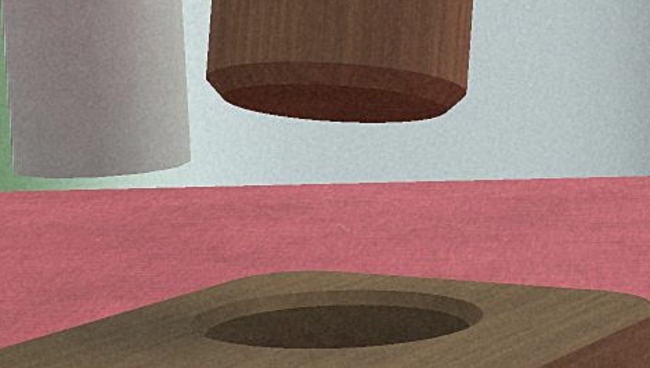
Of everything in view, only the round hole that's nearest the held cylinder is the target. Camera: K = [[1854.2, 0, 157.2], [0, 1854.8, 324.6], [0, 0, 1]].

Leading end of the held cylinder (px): (334, 104)
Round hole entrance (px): (335, 317)
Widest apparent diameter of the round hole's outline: 265 px
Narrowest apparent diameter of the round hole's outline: 53 px
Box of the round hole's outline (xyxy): [204, 292, 468, 345]
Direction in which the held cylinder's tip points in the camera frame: [-0.08, 1.00, -0.04]
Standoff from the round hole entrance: 23.1 mm
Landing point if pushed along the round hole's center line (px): (341, 306)
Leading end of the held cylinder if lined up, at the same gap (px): (328, 109)

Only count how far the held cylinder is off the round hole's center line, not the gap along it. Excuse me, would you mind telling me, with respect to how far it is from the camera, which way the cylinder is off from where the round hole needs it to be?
Too far from the camera

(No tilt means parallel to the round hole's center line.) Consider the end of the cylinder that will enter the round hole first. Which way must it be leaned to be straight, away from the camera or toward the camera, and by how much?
Away from the camera, 14.2°

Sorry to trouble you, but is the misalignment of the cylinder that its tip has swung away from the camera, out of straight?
No
